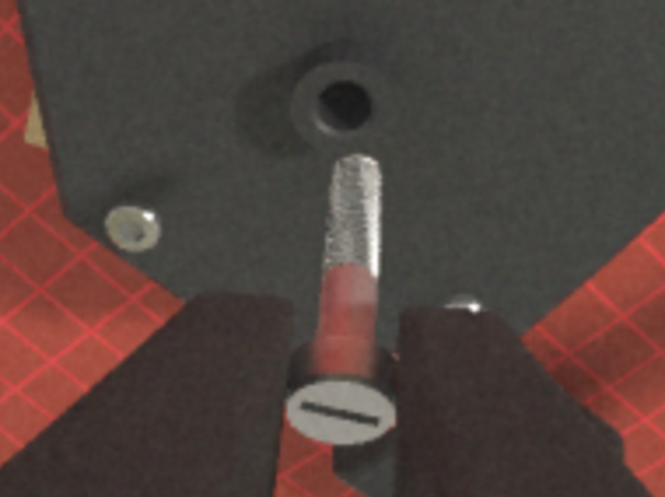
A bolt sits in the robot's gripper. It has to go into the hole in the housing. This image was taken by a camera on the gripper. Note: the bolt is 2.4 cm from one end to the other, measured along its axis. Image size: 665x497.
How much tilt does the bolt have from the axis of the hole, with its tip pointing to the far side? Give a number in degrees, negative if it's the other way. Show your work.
If it were straight, the bolt would be seen about 31° from end-on
It's seen about 40° from end-on
Its tail end leans 40 - 31 = 9° to the far side, so its tip points to the near side
Answer: -9
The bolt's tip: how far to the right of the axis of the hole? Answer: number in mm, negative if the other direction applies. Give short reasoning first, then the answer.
Tip at (357, 172), hole at (343, 109)
Gap along the axis ≈ 10.5 mm
Pushed straight in, it lands at (361, 111)
Its miss has a component of 18.2 px right
Scale that way ≈ 11.33 px/mm
Offset = 18.2 / 11.33 = 1.6 mm
Answer: 1.6
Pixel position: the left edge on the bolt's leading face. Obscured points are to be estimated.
(332, 170)
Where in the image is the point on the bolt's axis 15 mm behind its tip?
(347, 311)
